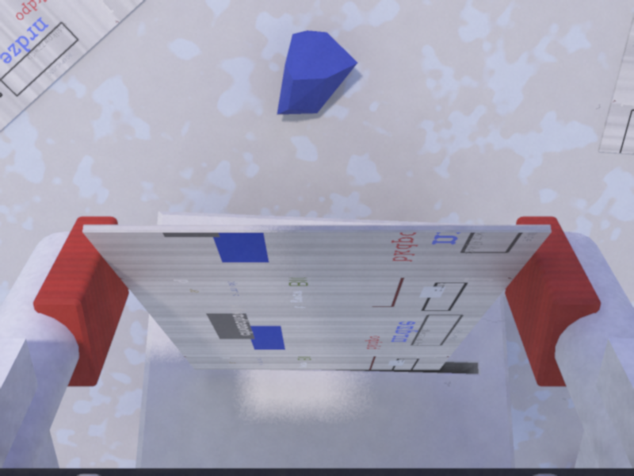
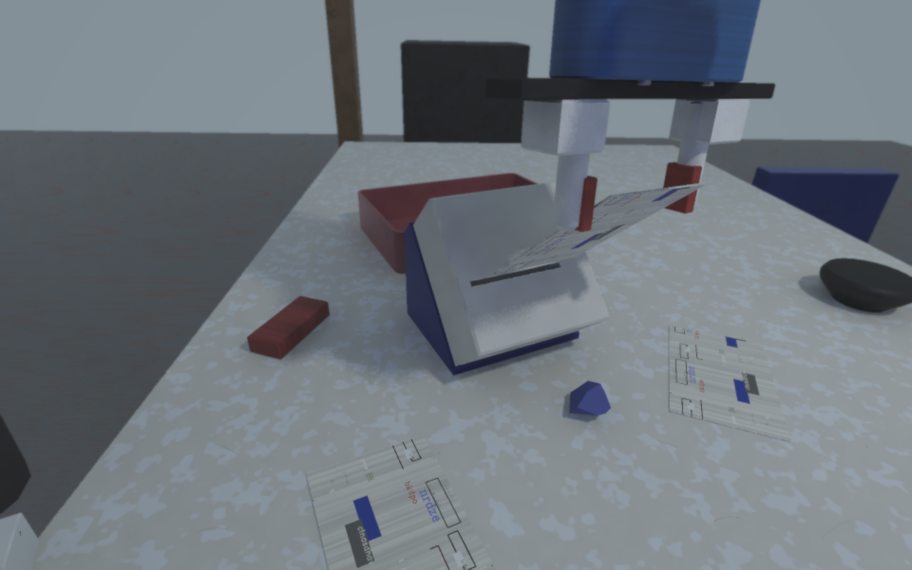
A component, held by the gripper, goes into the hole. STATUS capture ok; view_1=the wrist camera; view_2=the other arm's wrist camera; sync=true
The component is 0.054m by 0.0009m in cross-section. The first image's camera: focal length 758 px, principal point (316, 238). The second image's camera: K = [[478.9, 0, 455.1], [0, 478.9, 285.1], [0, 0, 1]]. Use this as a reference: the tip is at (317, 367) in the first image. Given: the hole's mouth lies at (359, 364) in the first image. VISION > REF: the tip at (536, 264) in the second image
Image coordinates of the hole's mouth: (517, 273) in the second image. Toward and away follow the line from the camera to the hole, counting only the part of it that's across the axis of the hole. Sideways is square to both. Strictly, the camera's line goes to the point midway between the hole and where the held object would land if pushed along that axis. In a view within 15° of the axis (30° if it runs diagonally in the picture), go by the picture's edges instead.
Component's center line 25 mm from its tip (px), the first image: (317, 343)
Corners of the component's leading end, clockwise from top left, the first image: (201, 365), (432, 365), (432, 369), (201, 369)
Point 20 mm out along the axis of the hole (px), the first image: (372, 347)
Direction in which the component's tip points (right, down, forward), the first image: [0.00, 0.35, 0.94]
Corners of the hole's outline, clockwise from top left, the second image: (470, 281), (559, 262), (560, 266), (471, 286)
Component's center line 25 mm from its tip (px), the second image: (564, 247)
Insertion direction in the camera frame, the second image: [-0.33, 0.29, 0.90]
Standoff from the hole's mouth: 4.4 mm
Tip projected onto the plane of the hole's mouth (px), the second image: (532, 267)
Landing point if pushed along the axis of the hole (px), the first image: (315, 371)

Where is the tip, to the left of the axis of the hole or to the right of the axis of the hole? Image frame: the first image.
Left

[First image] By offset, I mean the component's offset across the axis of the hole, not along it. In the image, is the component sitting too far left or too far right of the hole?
Left

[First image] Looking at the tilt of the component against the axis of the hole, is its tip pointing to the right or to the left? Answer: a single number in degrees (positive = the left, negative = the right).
-4.5

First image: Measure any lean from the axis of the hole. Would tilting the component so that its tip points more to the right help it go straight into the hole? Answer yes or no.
no

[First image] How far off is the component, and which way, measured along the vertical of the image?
1.6 mm toward the bottom

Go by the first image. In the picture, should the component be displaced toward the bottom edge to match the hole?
No

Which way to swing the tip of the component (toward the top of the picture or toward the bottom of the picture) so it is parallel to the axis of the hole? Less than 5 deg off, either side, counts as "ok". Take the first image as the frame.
ok

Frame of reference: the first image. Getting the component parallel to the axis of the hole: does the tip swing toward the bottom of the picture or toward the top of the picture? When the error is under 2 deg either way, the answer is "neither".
neither

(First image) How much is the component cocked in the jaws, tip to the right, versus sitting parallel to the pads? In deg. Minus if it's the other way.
0.0
